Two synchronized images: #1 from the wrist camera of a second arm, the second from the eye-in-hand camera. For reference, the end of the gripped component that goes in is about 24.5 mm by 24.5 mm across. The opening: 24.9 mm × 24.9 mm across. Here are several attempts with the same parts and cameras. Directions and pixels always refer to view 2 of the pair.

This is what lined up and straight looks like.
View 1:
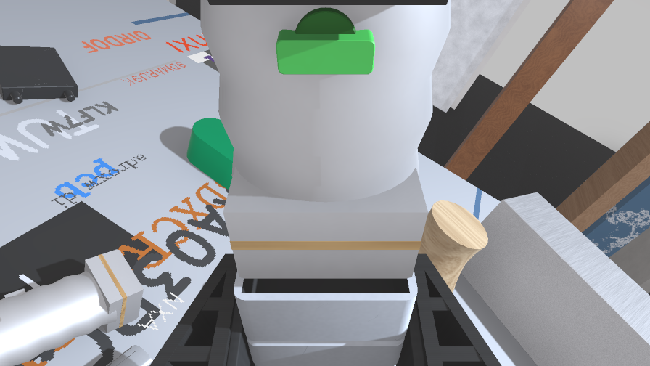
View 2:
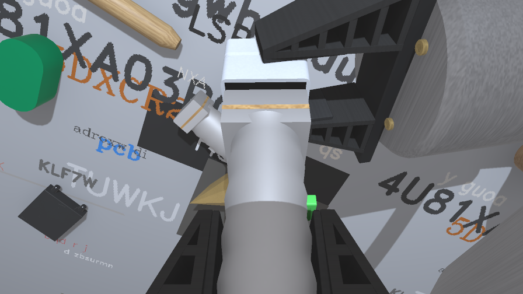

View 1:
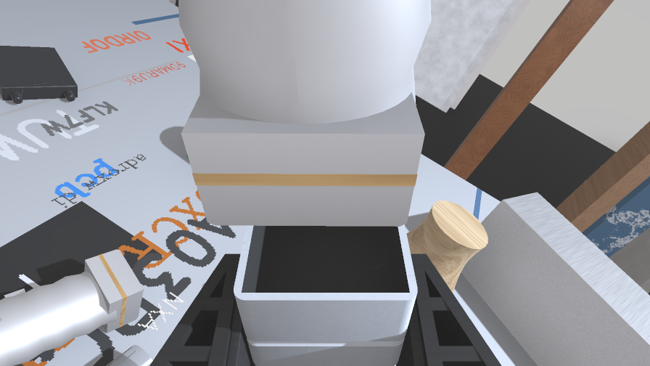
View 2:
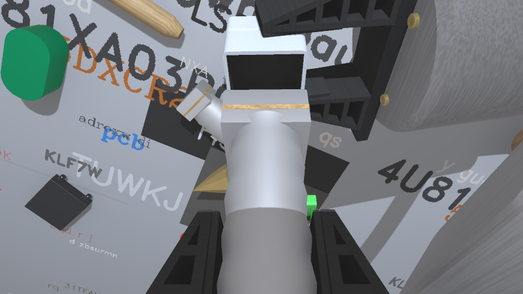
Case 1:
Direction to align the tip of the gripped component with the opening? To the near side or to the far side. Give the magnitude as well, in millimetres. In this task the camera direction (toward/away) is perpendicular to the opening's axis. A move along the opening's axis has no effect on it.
2 mm to the near side

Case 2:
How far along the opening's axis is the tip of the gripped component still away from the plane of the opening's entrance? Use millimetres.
14 mm

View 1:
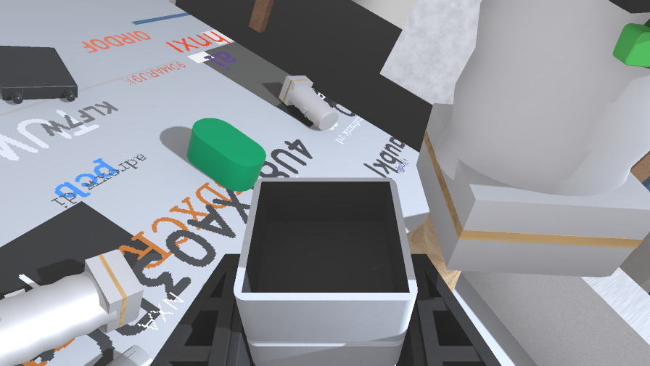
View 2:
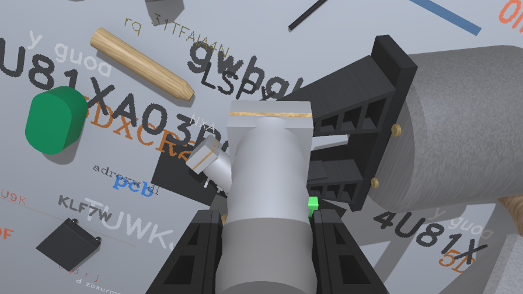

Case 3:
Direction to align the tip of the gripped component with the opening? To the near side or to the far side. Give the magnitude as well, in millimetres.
29 mm to the far side

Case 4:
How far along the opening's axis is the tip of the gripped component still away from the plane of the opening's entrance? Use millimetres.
2 mm

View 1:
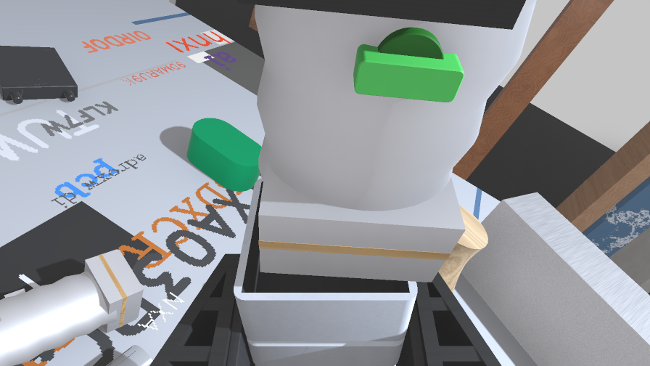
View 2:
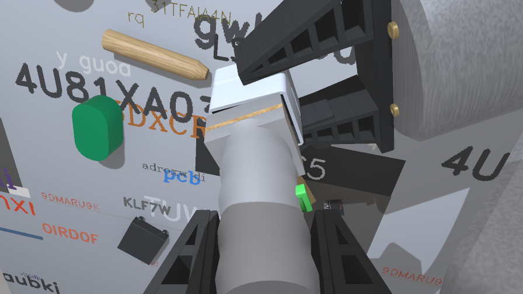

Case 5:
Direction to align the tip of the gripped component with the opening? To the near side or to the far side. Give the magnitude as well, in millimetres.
3 mm to the far side

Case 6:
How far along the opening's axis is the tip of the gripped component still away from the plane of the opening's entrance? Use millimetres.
4 mm

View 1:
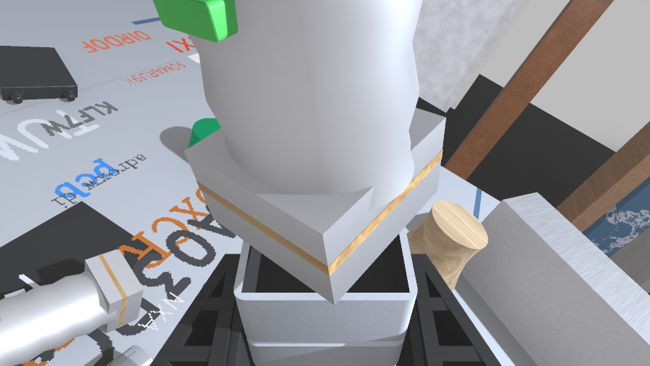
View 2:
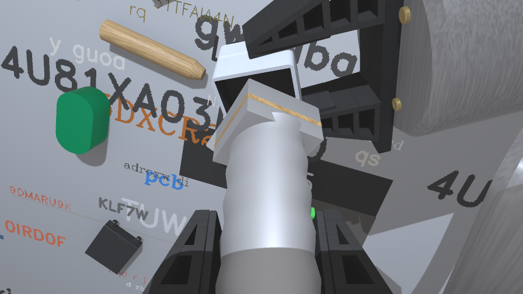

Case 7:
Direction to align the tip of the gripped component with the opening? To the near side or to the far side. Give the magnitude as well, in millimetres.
1 mm to the far side

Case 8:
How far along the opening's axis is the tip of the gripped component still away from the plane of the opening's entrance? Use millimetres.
7 mm
